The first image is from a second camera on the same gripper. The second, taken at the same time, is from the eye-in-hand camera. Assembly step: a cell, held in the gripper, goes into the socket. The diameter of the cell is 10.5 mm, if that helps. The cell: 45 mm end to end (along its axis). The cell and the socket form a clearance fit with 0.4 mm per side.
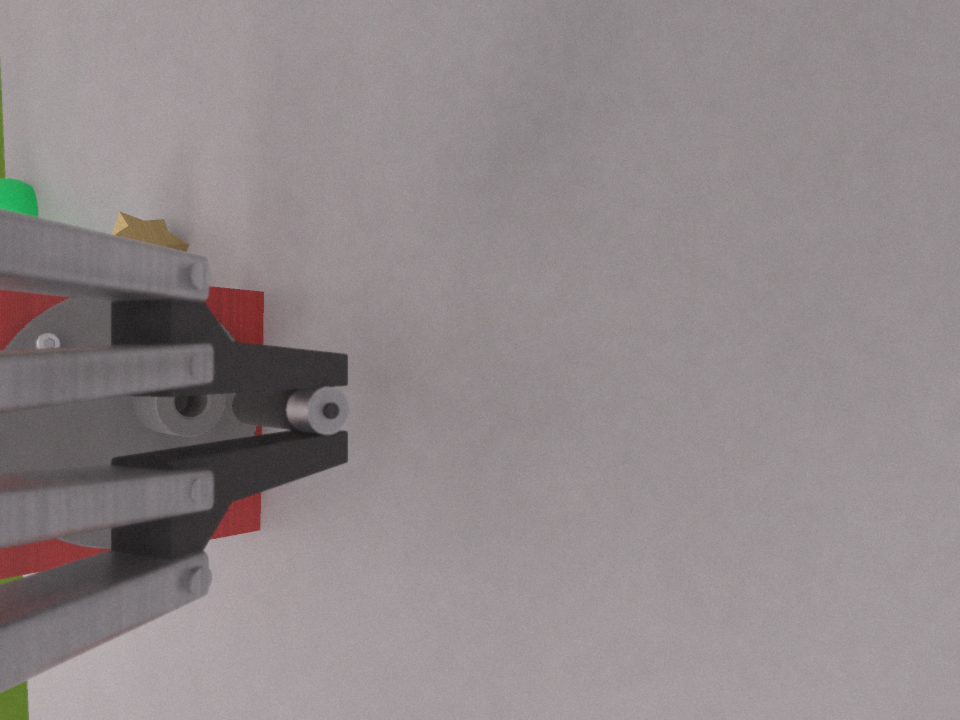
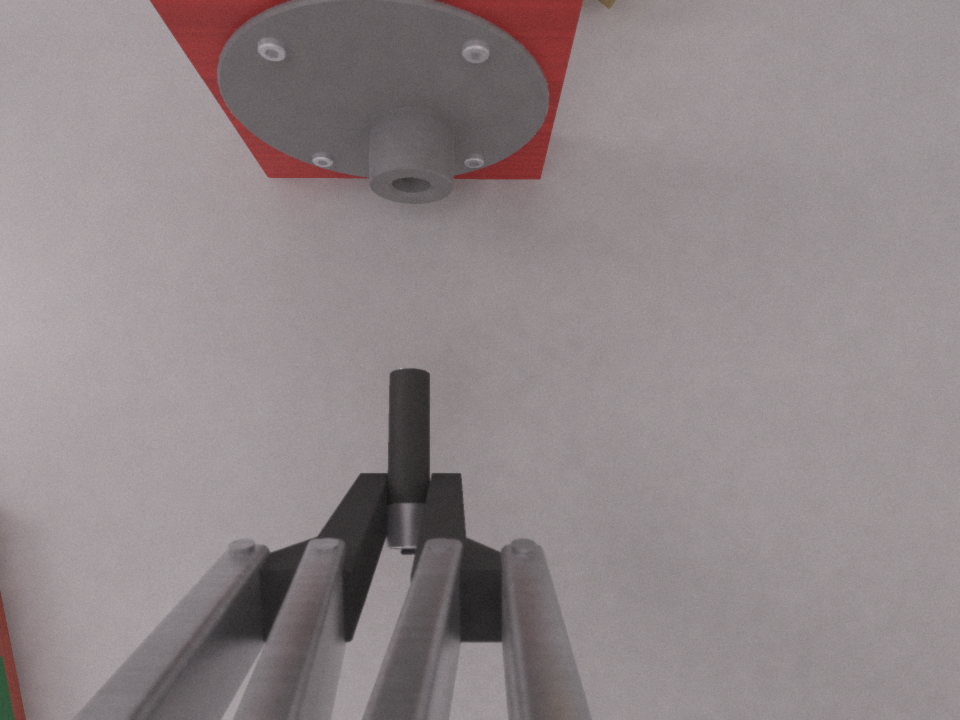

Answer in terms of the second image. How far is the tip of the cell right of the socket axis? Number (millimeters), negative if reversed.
0.5
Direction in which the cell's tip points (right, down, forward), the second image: [-0.02, -0.95, 0.30]
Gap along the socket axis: 55.7 mm
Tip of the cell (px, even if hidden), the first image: (251, 405)
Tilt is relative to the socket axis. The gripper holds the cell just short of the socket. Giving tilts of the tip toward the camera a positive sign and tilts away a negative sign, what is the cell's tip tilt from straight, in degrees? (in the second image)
-7°
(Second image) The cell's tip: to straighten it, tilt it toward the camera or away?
Toward, by 7°.
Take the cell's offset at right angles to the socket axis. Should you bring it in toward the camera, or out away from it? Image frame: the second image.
Out away from it
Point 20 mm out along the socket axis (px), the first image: (221, 403)
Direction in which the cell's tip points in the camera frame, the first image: [-0.65, 0.02, 0.76]
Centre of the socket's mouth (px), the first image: (192, 400)
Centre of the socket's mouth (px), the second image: (411, 187)
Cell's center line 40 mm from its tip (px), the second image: (408, 531)
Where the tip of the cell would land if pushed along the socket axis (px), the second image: (413, 172)
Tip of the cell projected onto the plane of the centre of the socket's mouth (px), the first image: (163, 397)
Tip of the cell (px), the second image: (409, 373)
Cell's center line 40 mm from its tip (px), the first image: (321, 410)
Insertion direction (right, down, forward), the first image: [-0.74, 0.00, 0.67]
